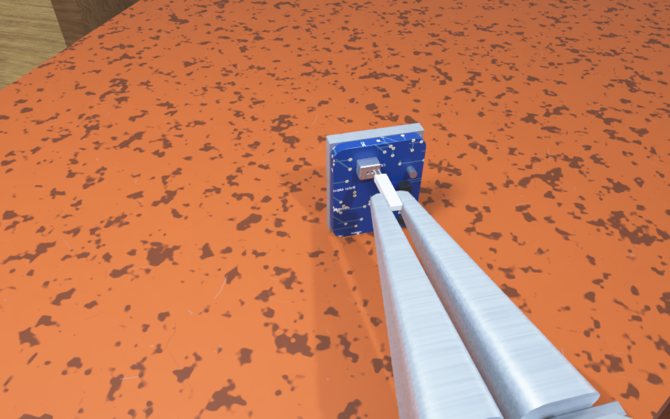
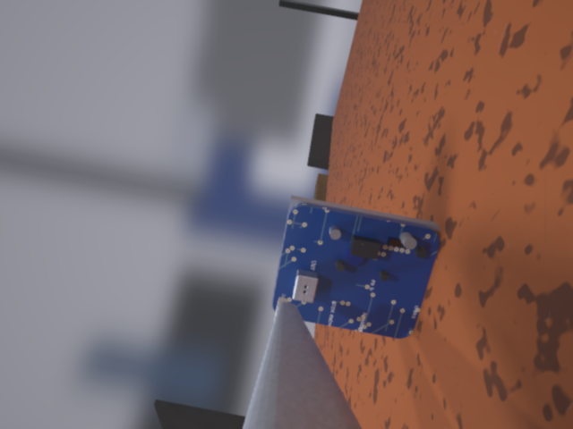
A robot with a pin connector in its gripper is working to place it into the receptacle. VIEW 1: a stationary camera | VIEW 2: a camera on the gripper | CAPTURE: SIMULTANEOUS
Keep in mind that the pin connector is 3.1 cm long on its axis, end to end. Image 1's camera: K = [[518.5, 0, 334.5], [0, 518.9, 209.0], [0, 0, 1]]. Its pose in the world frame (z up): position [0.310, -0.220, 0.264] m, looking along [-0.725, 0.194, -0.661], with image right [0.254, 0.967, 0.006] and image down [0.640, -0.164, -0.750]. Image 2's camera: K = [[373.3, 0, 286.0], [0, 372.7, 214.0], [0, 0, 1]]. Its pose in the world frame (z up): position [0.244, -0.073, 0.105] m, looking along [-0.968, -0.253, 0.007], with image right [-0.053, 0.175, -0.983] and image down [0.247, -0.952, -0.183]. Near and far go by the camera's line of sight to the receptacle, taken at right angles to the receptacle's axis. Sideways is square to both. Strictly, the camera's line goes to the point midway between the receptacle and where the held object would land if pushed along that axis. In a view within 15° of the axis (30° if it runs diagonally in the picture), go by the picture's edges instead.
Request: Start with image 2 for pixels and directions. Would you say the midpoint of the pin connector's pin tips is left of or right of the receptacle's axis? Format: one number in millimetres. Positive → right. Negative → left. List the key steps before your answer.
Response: Leading end at x=283, y=297, receptacle at x=305, y=289
Gap along the axis ≈ 10.1 mm
Pushed straight in, it lands at x=284, y=286
Its miss has a component of 21.0 px left
Scale that way ≈ 2.33 px/mm
Offset = 21.0 / 2.33 = 9.0 mm
=> -9.0

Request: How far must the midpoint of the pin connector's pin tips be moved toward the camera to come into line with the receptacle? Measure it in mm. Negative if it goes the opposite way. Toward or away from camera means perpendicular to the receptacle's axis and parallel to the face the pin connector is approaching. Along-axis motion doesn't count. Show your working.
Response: Image 2: leading end at x=283, y=297, receptacle at x=305, y=289
Image 1: leading end at x=376, y=170, receptacle at x=370, y=172
Let g be the gap along the axis, d the offset away from image 2's camera, and s the offset to the right in image 2
s ≈ -9.0 mm
In image 2 it looks 3.3 mm out along the axis: 0.43 g + 0.9 d + 0.06 s = 3.3
In image 1 it looks 0.3 mm out along the axis: 0.66 g - 0.22 d + 0.72 s = 0.3
Solving: g = 10.1 mm, d = -0.6 mm
=> -0.6
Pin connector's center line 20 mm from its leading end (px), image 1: x=388, y=193
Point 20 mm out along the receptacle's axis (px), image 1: x=382, y=195
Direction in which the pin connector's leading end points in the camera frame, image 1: [-0.24, -0.63, 0.73]
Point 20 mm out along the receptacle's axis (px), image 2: x=305, y=313
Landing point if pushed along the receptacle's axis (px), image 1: x=370, y=159
